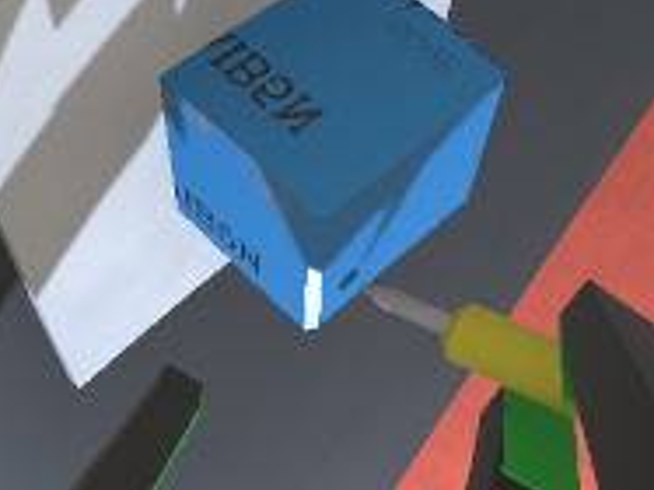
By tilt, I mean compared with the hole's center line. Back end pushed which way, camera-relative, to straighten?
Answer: Away from the camera.
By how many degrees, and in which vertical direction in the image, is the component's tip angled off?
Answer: 16° down
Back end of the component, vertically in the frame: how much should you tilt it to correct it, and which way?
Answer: 16°, down
